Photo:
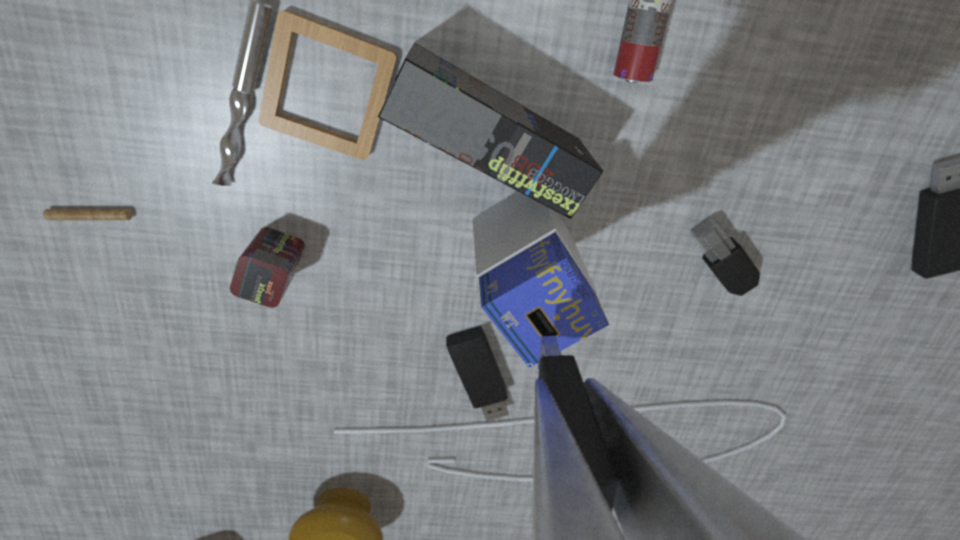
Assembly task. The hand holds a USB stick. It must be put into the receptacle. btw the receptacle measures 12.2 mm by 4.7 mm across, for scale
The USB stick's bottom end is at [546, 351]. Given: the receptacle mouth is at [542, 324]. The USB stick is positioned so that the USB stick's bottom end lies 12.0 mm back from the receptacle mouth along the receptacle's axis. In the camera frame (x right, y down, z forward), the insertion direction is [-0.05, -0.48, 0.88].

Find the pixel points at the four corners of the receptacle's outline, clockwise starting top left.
[526, 315], [539, 307], [558, 334], [545, 341]
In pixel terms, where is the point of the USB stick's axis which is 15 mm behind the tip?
[556, 386]
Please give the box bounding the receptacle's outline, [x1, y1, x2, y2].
[526, 307, 558, 341]
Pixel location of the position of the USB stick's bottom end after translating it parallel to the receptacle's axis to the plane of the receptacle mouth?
[540, 328]
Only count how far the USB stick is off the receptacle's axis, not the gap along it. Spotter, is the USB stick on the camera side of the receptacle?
No
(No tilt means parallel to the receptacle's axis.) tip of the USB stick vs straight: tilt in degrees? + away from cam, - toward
-2°
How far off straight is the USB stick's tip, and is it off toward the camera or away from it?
2°, toward the camera
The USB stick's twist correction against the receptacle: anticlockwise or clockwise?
The twist correction is anticlockwise.
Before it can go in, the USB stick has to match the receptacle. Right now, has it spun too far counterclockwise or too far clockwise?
clockwise
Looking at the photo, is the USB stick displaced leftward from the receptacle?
Yes
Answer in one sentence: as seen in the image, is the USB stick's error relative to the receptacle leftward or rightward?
Its error is leftward.
